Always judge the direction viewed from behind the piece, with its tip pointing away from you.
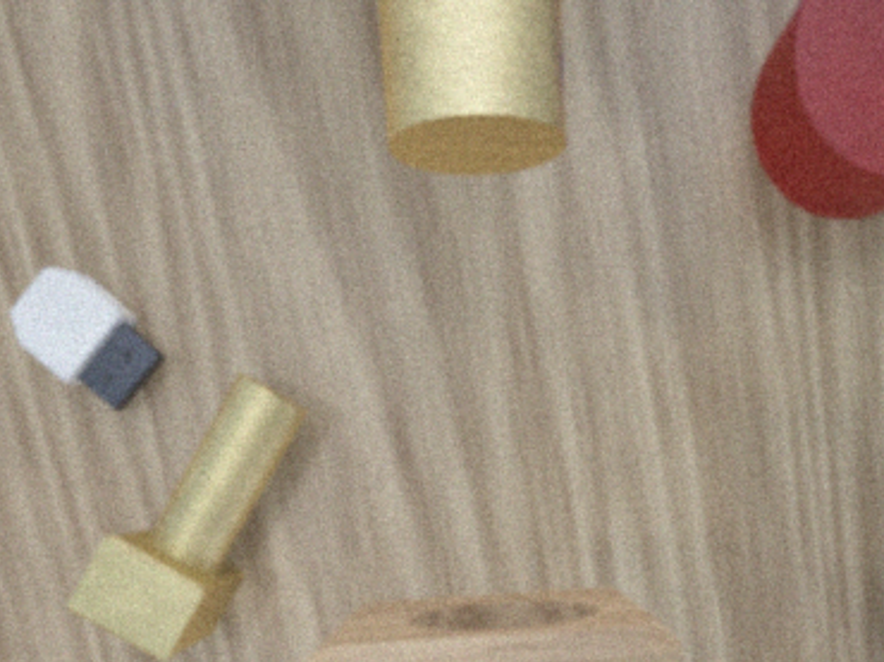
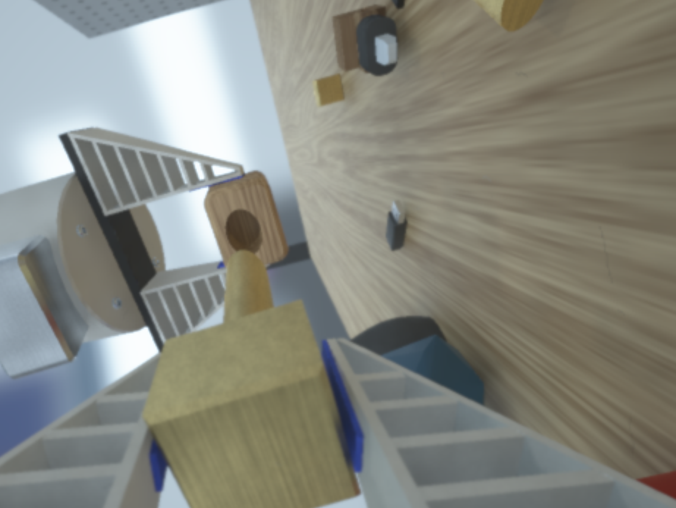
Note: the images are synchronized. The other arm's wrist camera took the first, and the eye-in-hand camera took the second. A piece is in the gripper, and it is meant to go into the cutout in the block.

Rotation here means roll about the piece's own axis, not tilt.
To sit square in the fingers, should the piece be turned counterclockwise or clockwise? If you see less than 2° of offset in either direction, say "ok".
clockwise

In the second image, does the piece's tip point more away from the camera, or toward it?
away

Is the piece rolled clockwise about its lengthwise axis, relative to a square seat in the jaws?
no
